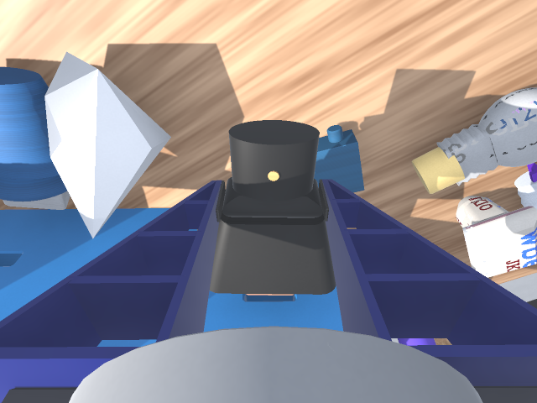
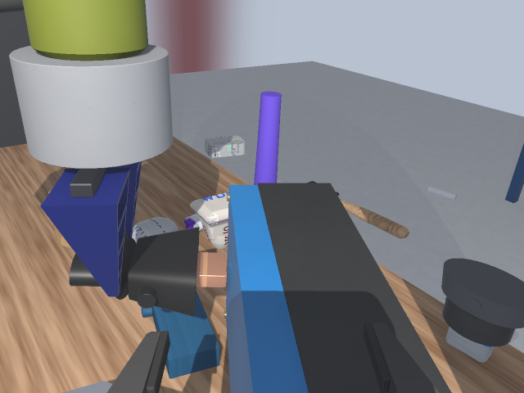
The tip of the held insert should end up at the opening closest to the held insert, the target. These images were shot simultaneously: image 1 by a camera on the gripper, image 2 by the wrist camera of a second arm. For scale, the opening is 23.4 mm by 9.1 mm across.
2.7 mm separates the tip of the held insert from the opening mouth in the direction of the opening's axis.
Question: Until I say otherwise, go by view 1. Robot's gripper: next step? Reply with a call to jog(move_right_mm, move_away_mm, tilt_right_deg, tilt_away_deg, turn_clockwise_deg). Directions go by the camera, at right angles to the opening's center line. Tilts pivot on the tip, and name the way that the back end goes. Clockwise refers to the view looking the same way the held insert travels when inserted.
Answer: jog(-0.2, 0.1, -2, 2, 0)
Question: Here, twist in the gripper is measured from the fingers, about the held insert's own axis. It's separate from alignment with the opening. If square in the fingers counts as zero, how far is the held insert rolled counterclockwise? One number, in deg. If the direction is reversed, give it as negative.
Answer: 0
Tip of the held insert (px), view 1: (269, 288)
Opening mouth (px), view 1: (269, 291)
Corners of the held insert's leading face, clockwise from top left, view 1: (247, 281), (292, 281), (293, 295), (246, 295)
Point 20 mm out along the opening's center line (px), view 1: (268, 263)
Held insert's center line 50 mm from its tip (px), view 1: (272, 207)
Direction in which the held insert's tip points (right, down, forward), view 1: [-0.01, 0.77, 0.64]
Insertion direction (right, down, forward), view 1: [0.01, 0.79, 0.61]
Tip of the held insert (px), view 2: (225, 269)
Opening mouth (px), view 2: (230, 269)
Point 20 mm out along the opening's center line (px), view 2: (194, 270)
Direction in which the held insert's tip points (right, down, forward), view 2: [0.99, 0.05, 0.13]
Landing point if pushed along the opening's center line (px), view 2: (230, 269)
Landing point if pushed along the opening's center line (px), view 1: (269, 291)
